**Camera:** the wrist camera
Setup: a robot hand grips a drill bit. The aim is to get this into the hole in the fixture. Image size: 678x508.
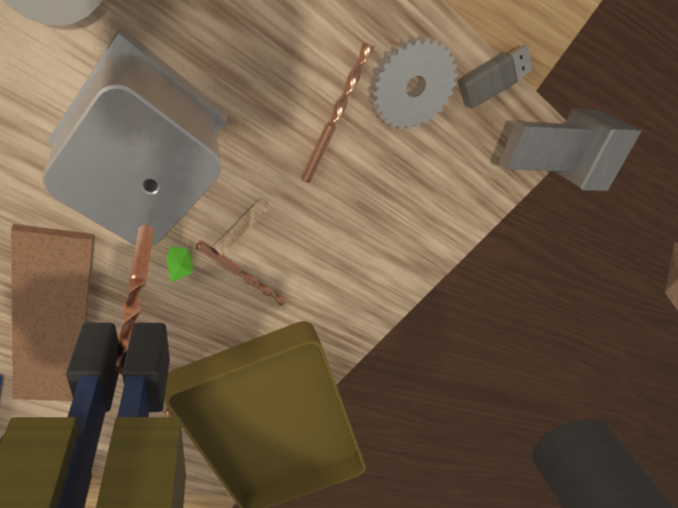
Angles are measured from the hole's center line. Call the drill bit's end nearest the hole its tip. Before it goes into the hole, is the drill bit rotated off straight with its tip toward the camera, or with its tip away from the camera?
It's rotated with its tip away from the camera.

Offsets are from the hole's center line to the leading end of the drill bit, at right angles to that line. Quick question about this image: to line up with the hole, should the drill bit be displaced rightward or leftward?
It should be displaced rightward.

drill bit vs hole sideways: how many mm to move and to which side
0.7 mm, right

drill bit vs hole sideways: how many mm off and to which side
0.7 mm, left

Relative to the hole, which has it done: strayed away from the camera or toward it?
toward

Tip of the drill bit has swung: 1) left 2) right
2
